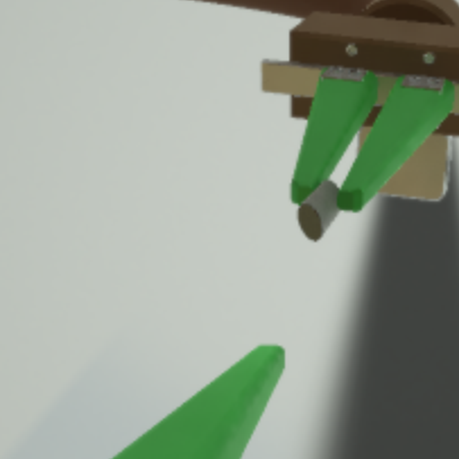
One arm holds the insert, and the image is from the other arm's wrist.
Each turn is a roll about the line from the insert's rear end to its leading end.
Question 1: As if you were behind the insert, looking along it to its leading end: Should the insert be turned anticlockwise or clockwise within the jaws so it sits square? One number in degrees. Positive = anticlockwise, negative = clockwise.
24
